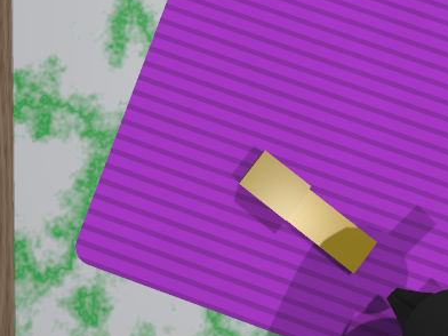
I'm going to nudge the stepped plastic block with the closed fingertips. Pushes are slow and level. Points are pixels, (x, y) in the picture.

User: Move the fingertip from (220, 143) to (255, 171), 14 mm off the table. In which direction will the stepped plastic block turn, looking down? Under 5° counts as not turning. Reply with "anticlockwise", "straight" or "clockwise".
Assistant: straight
